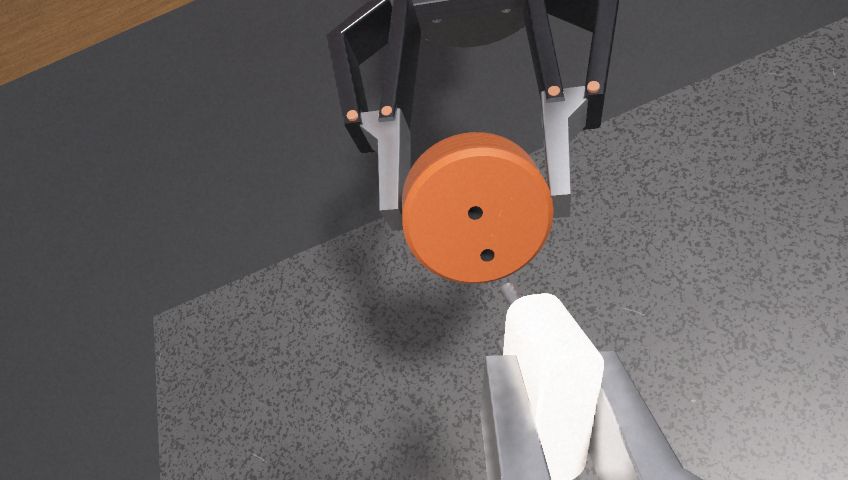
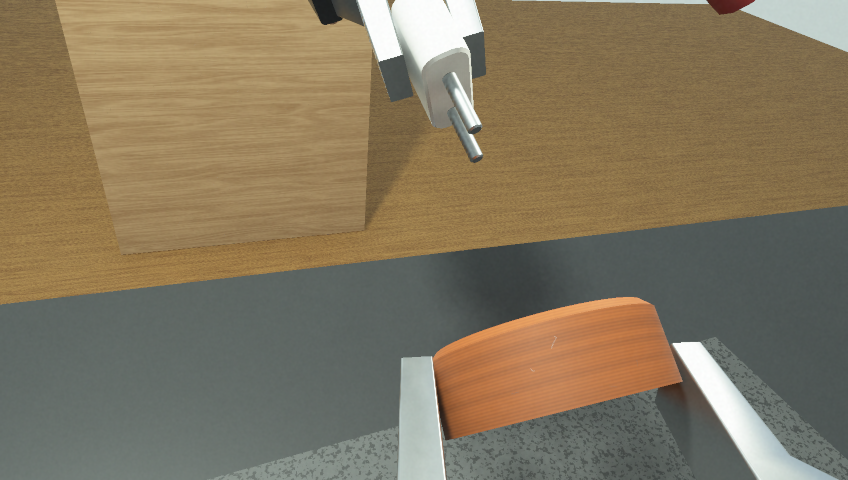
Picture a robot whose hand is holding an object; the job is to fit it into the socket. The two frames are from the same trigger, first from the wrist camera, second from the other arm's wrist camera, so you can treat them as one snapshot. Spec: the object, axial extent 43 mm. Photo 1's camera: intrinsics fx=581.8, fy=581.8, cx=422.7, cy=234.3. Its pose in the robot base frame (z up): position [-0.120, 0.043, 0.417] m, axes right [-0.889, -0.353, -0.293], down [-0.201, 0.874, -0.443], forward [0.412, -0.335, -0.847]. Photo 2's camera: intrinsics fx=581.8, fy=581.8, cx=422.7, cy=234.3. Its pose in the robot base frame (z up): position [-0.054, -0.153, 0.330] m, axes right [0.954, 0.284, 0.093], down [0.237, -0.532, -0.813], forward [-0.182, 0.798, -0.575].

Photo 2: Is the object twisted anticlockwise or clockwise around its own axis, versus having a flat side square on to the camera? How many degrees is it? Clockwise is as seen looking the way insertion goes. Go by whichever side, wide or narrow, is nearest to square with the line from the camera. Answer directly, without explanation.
anticlockwise, 10°

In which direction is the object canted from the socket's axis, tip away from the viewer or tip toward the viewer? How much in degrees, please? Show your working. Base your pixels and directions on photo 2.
Tip at (476, 145)
30 mm back along its center line: (436, 65)
If it were straight, that would be at (451, 61)
The difference has a component of 2.0 px toward the viewer
At about 1.94 px/mm, that's 2.0 / 1.94 = 1.0 mm
Its back end leans asin(1.0 / 30) = 2° that way, so its tip points away from the viewer
Answer: away, 2°

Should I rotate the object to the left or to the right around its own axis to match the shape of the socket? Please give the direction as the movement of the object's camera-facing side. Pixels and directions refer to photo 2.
right

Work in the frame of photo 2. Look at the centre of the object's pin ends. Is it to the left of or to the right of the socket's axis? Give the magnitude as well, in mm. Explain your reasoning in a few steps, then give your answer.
Tip at (476, 145), socket at (530, 335)
Gap along the axis ≈ 55.7 mm
Pushed straight in, it lands at (533, 333)
Its miss has a component of 3.0 px to the right
Scale that way ≈ 3.91 px/mm
Offset = 3.0 / 3.91 = 0.8 mm
Answer: right, 0.8 mm

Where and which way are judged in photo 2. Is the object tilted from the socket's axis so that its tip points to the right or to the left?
right

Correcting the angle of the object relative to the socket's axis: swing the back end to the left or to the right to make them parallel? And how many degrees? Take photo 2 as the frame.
right, 9°

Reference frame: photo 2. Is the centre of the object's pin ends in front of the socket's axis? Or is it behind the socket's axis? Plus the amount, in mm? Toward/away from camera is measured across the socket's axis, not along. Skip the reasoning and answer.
in front, 2.2 mm

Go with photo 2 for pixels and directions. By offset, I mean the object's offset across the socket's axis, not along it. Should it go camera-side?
No.
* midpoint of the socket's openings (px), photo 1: (481, 234)
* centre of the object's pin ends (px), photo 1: (504, 316)
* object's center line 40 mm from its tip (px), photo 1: (560, 413)
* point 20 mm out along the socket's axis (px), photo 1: (489, 261)
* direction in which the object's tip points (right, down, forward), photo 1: [-0.20, -0.44, 0.88]
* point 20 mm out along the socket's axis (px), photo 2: (509, 263)
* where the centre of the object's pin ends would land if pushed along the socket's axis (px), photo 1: (480, 229)

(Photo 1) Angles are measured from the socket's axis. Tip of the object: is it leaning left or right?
Left.
